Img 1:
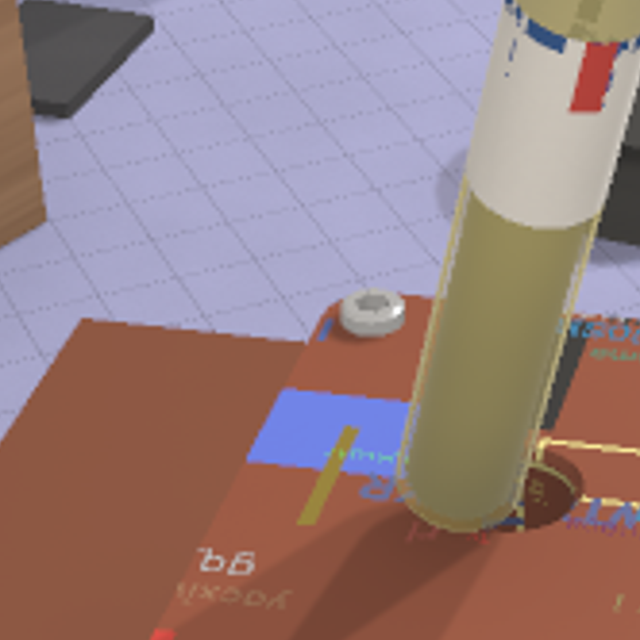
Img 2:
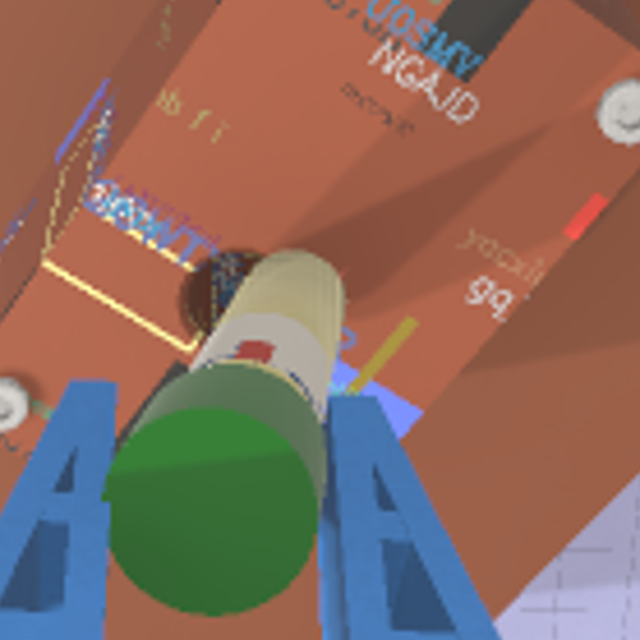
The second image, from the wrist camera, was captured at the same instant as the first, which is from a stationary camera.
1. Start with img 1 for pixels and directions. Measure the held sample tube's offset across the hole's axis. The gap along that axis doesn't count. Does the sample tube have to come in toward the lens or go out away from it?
out

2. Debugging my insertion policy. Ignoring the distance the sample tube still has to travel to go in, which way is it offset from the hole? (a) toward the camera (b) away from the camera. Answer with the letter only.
a

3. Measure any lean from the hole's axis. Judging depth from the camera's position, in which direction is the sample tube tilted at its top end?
Toward the camera's position

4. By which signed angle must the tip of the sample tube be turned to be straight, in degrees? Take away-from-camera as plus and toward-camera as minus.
-14°

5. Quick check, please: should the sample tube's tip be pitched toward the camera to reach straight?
Yes

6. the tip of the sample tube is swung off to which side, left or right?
left

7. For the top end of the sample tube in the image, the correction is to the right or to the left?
left

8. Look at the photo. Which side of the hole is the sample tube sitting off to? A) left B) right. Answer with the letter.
A

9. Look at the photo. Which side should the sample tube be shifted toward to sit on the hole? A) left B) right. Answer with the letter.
B
